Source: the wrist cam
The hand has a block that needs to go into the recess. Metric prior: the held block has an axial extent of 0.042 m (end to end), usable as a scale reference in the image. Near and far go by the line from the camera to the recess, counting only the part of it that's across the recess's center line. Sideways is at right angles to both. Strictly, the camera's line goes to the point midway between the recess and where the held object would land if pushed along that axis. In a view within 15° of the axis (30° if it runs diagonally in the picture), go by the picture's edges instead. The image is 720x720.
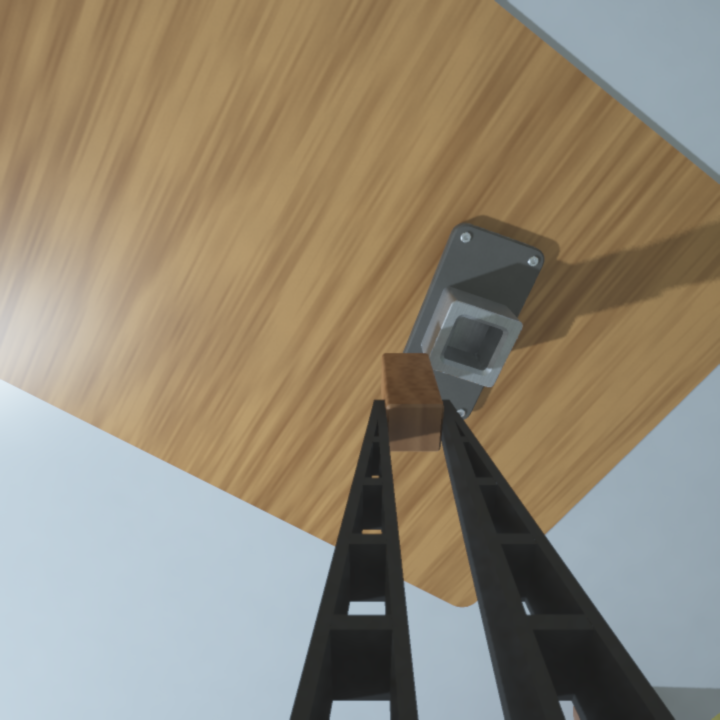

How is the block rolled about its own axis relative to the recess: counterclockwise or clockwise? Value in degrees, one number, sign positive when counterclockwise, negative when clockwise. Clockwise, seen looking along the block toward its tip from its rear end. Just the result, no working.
19
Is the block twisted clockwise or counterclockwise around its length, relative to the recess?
Counterclockwise
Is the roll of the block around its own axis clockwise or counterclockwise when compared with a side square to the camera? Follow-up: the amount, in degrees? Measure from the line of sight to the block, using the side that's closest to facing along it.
11 deg clockwise
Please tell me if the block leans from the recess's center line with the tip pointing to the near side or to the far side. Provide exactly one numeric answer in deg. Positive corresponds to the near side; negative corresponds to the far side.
3
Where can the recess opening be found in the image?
(473, 345)
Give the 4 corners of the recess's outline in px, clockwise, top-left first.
(461, 317), (505, 331), (485, 373), (442, 359)
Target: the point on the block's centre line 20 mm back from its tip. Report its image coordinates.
(408, 397)
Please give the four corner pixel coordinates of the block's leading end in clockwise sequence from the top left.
(383, 354), (426, 354), (424, 391), (382, 391)
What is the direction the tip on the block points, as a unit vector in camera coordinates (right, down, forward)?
[0.00, -0.43, 0.90]
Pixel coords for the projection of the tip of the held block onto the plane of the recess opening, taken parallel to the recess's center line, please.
(403, 366)
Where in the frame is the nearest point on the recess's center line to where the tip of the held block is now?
(477, 352)
